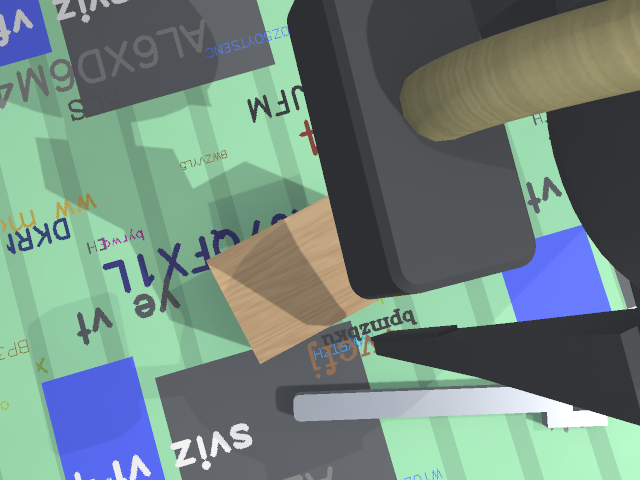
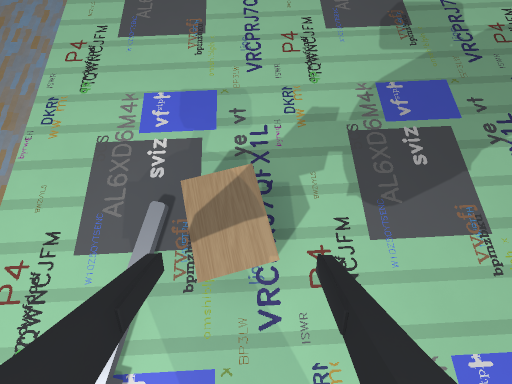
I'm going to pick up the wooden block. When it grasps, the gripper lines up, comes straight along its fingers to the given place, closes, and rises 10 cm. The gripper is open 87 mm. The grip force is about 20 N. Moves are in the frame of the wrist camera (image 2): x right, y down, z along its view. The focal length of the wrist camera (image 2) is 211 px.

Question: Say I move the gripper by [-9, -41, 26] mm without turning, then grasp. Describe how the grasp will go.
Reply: The fingers miss it, and close on air.

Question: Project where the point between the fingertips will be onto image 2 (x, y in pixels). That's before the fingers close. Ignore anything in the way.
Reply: [229, 189]

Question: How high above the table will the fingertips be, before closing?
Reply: 46 mm
